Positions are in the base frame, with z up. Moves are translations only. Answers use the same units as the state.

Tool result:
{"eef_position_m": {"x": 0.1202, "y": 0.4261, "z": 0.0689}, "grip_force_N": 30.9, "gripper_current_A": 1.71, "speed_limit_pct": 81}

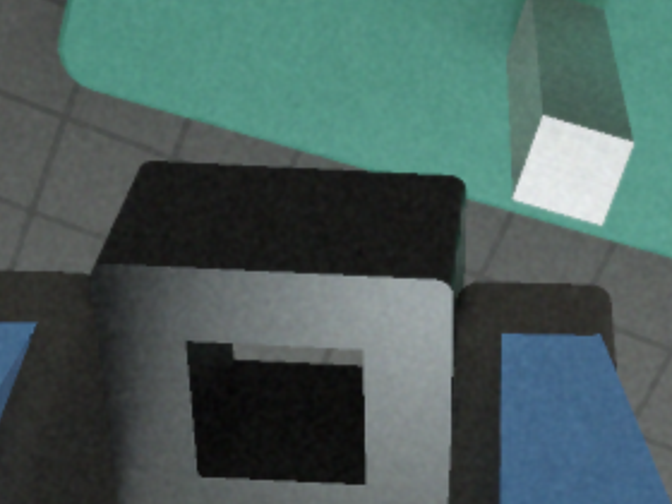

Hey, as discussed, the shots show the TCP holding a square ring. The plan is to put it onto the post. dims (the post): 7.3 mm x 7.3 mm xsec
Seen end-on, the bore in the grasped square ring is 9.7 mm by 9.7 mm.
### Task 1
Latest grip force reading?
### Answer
30.9 N
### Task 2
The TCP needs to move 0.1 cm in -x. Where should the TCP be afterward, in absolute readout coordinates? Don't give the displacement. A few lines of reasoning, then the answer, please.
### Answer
Now at {"x": 0.1202, "y": 0.4261, "z": 0.0689}
Move by {"x": -0.0010, "y": 0.0000, "z": 0.0000}
x: 0.1202 - 0.0010 = 0.1192
y: 0.4261 + 0.0000 = 0.4261
z: 0.0689 + 0.0000 = 0.0689
Final answer: {"x": 0.1192, "y": 0.4261, "z": 0.0689}
